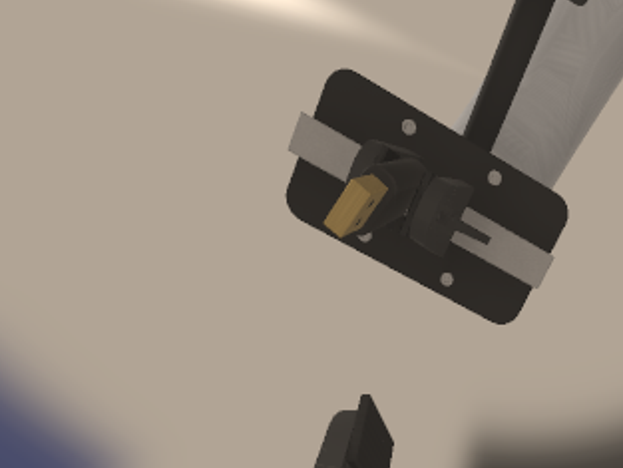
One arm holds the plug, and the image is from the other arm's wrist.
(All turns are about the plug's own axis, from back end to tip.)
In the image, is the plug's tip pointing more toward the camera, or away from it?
Toward
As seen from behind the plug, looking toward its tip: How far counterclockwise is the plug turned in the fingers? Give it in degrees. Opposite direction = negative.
14.2
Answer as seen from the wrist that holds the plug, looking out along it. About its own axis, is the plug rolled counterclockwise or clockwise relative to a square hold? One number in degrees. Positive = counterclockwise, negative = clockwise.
14.2
